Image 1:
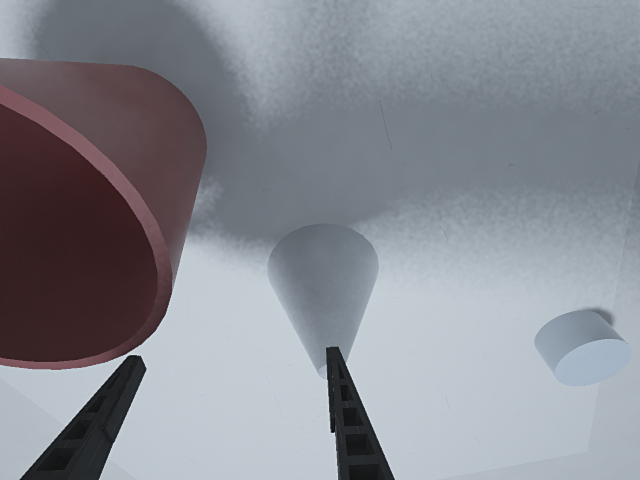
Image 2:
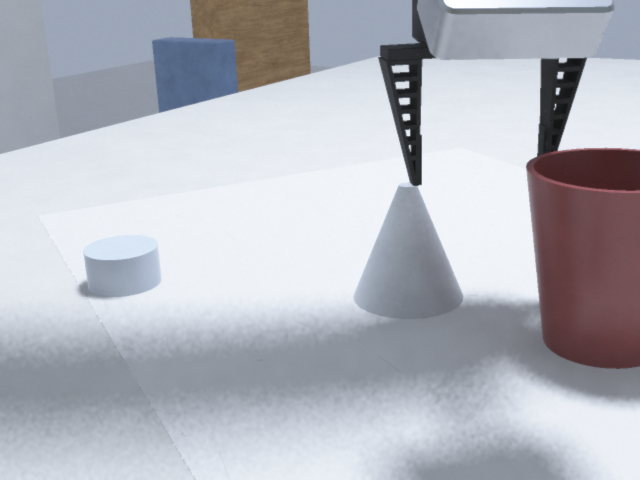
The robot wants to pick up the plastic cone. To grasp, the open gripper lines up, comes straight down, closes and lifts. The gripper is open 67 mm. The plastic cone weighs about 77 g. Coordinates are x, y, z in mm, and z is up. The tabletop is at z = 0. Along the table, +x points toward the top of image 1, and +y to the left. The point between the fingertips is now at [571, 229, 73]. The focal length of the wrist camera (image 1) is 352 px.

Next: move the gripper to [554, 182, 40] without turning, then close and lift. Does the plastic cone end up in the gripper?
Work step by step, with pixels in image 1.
Open fingertips: [279, 324] and [419, 318]
Their height above the table: 40 mm
Way in: clear.
The fingers overlap it by 27 mm from their tips.
Width at the pads: 31 mm
Once gripped, the pads press on it about 20° from head-on.
Weight: about 77 g
Center of mass: [324, 294], 1 mm horizontally from the middle of where it's gripped
The pads can hold that.
Answer: Yes
